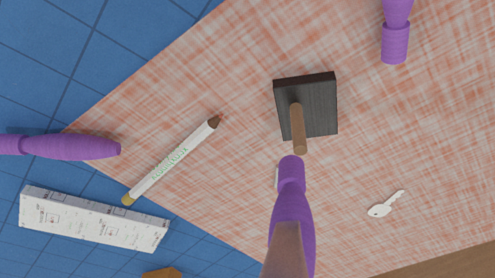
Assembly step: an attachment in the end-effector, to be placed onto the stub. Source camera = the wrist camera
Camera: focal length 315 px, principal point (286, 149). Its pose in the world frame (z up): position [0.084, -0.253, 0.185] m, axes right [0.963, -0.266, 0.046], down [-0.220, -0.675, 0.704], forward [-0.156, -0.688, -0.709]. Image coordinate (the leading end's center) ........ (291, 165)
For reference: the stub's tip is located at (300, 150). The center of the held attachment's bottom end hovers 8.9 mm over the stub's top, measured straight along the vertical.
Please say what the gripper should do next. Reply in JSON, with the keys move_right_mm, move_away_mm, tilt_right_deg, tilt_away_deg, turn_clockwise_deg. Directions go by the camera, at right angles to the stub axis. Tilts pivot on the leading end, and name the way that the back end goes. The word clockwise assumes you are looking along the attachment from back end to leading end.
{"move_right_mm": 6.1, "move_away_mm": -2.4, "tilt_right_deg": 2, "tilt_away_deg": 14, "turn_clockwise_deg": 0}
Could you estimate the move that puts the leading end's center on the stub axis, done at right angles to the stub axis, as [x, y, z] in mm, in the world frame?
[6.4, 1.3, 0.0]
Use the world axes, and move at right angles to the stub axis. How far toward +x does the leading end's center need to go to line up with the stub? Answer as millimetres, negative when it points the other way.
6.4
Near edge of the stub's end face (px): (300, 145)
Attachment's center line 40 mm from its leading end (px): (291, 213)
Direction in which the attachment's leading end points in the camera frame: [0.01, -0.52, 0.85]
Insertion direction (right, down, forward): [-0.05, -0.70, 0.71]
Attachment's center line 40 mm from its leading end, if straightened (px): (296, 225)
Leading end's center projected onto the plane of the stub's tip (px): (290, 154)
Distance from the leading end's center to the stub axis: 6.6 mm
